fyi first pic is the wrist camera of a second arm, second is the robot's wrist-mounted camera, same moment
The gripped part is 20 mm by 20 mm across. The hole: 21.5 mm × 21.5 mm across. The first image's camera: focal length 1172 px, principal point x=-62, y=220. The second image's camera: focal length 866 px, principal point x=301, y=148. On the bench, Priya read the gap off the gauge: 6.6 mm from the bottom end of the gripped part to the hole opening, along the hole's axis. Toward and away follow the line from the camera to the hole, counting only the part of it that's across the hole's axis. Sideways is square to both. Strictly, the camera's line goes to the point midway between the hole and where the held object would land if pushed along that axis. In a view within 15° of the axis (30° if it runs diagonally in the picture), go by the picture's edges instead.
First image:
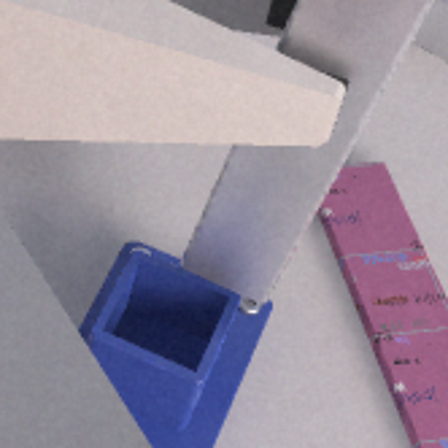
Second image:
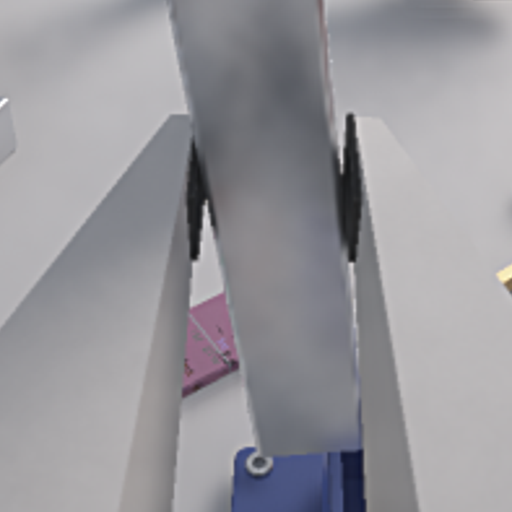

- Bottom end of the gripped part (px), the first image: x=234, y=255
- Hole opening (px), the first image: x=167, y=313
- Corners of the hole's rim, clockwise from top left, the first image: x=139, y=258, x=230, y=296, x=196, y=372, x=102, y=330
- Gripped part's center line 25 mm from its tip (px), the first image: x=273, y=177
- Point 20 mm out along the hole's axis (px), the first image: x=184, y=261
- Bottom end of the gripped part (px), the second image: x=310, y=409
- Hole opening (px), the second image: x=398, y=469
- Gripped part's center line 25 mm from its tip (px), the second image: x=296, y=313
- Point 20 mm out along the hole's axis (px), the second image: x=410, y=401
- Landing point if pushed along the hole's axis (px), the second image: x=308, y=430
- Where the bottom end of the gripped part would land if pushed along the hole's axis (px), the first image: x=228, y=272
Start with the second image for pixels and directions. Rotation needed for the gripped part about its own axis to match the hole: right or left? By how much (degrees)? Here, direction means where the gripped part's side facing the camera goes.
1 degree left
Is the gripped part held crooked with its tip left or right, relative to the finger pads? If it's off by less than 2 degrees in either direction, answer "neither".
Right
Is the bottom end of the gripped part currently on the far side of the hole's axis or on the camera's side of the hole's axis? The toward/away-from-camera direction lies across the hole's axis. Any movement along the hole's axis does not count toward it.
Far side
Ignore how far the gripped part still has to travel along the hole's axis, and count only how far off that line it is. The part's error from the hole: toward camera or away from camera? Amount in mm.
Away from camera, 6 mm.
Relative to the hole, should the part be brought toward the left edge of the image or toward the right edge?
It should be brought toward the right edge.
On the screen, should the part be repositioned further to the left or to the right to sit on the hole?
It should be repositioned further to the right.
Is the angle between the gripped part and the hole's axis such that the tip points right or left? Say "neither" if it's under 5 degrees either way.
Right
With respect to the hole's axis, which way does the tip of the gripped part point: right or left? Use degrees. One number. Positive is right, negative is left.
8
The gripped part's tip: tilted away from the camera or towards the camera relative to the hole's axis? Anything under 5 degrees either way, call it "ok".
ok
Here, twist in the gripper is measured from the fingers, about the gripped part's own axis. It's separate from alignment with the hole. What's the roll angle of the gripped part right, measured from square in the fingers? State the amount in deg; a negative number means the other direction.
0
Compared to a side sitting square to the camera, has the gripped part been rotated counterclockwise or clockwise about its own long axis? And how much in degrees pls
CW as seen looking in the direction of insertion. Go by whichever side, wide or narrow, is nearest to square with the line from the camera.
5 degrees clockwise
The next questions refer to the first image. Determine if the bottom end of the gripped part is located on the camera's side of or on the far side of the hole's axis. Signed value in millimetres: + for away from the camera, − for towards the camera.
16
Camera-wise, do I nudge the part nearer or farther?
nearer
